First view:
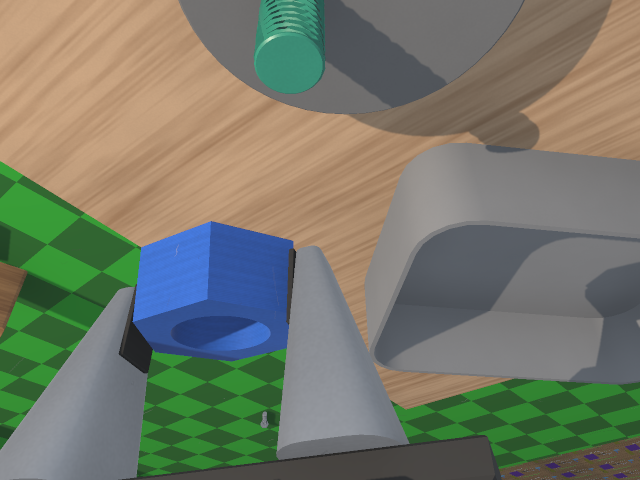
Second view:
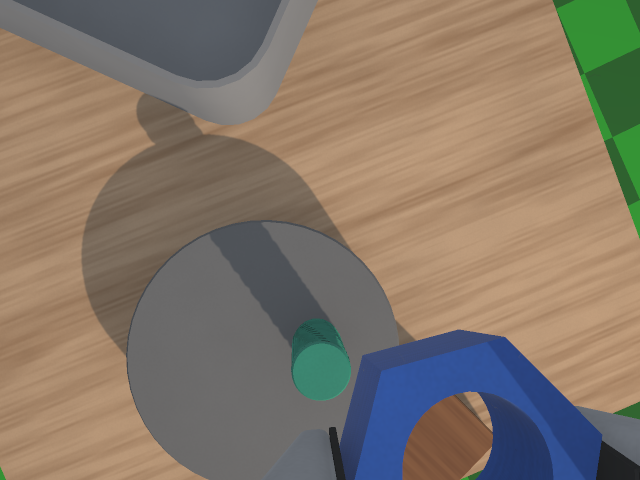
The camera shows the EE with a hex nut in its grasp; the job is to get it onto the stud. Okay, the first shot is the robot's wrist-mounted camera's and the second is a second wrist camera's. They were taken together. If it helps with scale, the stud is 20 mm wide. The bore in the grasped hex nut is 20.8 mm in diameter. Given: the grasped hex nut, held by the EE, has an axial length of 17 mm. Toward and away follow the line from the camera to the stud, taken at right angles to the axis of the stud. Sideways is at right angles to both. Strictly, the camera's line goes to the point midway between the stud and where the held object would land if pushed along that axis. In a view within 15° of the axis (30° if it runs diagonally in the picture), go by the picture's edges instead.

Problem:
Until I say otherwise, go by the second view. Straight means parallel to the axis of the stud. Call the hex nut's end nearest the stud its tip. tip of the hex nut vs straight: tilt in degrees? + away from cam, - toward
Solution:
+9°
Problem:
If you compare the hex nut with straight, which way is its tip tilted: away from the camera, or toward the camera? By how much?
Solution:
Away from the camera, 9 degrees
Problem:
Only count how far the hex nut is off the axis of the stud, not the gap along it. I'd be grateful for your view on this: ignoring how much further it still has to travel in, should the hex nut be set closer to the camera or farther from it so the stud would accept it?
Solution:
farther
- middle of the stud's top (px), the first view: (289, 65)
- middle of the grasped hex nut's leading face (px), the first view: (223, 263)
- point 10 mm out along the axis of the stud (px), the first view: (288, 88)
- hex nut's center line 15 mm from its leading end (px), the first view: (221, 325)
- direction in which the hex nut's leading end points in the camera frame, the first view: [-0.05, -0.87, 0.50]
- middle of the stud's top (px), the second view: (321, 371)
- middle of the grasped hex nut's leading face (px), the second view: (435, 431)
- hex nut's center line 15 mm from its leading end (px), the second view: (472, 466)
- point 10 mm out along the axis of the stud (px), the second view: (323, 383)
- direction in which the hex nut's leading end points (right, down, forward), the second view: [-0.05, 0.16, 0.99]
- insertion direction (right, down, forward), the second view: [-0.05, -0.02, 1.00]
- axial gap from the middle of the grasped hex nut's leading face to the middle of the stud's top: 56.9 mm
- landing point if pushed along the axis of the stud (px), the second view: (374, 342)
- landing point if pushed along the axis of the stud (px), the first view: (243, 106)
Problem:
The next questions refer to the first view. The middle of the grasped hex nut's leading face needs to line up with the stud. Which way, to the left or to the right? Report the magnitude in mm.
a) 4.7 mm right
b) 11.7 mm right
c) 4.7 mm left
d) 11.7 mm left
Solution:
b
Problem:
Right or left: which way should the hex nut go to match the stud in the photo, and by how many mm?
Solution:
Right, 11.7 mm
